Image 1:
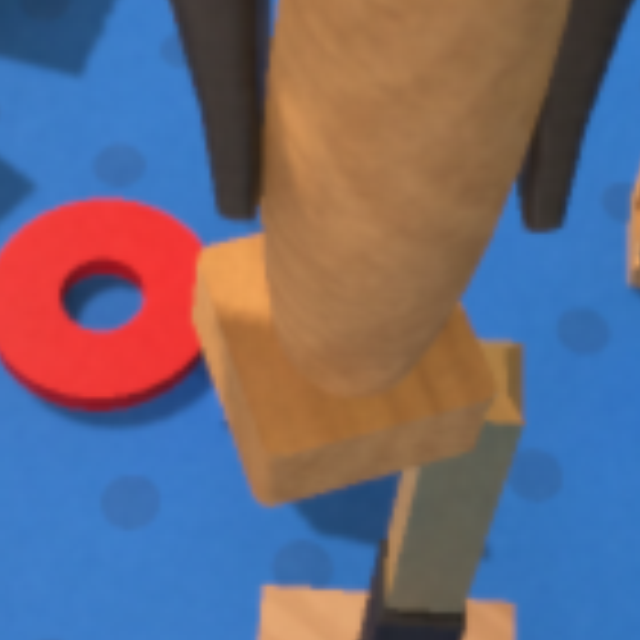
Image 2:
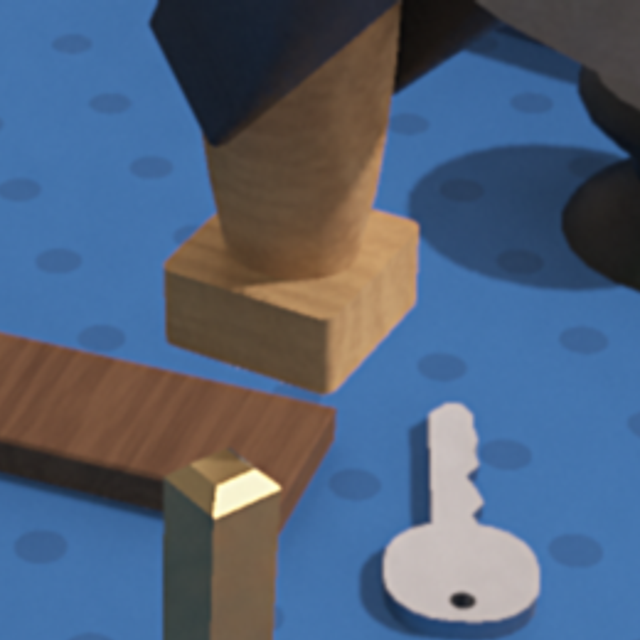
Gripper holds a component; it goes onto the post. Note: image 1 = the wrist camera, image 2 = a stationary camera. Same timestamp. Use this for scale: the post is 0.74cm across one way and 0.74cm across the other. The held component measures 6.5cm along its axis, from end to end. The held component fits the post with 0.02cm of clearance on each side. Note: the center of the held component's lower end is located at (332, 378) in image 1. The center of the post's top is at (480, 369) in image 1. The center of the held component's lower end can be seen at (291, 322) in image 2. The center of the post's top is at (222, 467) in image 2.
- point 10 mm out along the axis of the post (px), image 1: (498, 303)
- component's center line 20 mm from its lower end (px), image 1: (367, 228)
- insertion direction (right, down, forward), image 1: [-0.08, 0.61, 0.79]
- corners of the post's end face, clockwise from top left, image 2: (190, 464), (226, 448), (254, 470), (217, 486)
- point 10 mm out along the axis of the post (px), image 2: (225, 373)
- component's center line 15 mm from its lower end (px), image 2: (292, 178)
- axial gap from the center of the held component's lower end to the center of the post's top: 0.0074 m
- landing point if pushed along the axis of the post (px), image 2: (287, 389)
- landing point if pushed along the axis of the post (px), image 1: (325, 424)
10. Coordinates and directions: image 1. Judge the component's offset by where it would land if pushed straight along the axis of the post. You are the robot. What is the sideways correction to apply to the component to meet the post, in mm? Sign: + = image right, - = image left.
+10.9 mm
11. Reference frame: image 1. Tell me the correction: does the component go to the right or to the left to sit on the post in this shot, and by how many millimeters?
To the right, 10.9 millimeters
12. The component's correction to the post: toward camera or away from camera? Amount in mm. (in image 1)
Away from camera, 7.7 mm.
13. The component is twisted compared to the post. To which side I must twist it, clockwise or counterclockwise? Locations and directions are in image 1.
Clockwise
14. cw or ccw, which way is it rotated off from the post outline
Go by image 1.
ccw
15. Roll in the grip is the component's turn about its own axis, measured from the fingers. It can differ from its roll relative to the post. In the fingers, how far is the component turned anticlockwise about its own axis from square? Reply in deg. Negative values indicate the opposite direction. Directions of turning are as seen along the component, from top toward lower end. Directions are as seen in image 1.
22
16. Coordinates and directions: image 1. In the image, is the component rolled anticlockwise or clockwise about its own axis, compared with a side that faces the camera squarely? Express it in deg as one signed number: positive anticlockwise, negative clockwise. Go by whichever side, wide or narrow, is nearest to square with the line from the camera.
31
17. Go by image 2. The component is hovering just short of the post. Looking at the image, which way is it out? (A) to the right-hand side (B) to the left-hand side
A
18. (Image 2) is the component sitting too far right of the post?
yes
